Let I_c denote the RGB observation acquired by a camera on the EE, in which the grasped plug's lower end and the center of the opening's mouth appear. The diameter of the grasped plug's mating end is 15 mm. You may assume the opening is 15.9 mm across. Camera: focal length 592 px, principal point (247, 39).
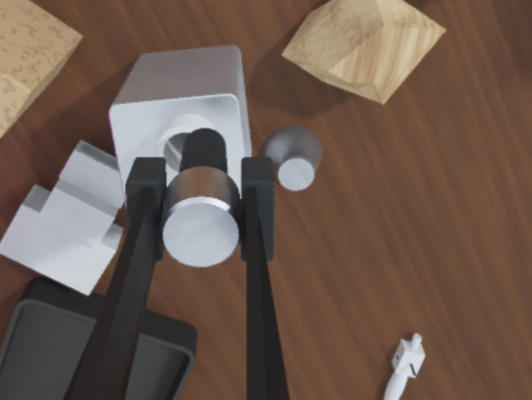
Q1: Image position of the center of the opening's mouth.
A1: (186, 153)
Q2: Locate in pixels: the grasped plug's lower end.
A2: (204, 146)
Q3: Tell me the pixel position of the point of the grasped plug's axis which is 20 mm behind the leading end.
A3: (203, 180)
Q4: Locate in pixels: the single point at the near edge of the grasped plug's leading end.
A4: (208, 127)
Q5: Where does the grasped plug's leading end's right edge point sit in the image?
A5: (225, 150)
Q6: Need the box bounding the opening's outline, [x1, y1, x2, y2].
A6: [163, 132, 209, 173]
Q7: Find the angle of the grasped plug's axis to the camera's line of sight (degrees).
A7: 29
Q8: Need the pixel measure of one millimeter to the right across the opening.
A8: 2.9
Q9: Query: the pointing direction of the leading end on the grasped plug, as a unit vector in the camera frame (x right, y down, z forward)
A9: [-0.05, -0.32, 0.95]
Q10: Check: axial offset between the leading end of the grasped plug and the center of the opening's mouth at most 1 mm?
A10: No
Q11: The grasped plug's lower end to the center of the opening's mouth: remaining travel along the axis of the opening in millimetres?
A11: 10 mm
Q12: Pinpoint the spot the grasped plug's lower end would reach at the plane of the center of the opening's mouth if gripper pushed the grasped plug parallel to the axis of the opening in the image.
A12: (206, 132)
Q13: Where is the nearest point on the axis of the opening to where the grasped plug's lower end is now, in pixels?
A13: (183, 168)
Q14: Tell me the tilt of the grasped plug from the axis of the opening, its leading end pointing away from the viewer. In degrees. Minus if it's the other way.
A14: -1
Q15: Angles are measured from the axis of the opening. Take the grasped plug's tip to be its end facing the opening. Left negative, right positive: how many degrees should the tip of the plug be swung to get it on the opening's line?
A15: 3°
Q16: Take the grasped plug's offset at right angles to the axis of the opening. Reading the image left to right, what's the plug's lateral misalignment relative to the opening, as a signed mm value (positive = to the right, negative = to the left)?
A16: +6 mm
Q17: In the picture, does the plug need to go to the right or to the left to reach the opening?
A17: It needs to go to the left.
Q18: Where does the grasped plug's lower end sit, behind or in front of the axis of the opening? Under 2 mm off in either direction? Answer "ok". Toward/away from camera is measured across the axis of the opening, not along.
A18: In front
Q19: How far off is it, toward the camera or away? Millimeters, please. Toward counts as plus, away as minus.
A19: +9 mm
